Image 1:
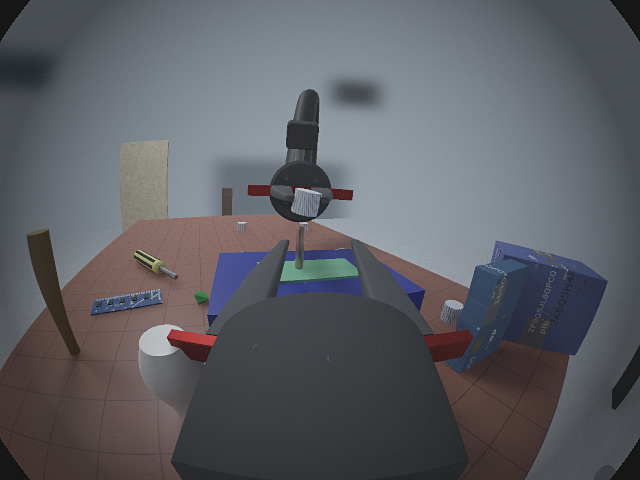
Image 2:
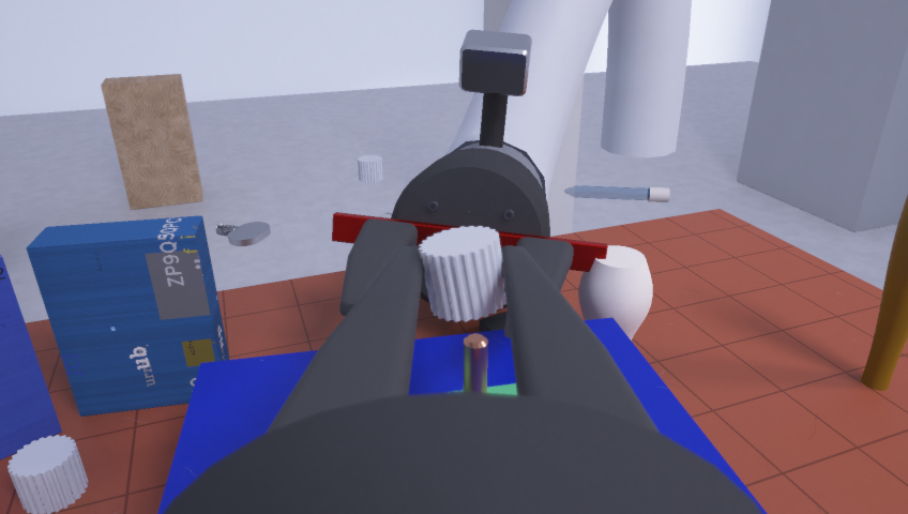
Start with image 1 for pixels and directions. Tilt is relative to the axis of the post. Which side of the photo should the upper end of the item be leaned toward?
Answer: The left.
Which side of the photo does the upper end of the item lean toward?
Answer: The right.
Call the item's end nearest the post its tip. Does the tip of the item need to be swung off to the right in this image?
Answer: Yes.
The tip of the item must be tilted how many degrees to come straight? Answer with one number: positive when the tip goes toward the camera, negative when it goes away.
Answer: +3°
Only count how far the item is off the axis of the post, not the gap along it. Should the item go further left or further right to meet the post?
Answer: left
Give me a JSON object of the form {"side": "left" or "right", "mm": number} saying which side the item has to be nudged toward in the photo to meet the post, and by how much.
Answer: {"side": "left", "mm": 2}
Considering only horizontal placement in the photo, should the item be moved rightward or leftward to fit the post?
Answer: It should be moved leftward.
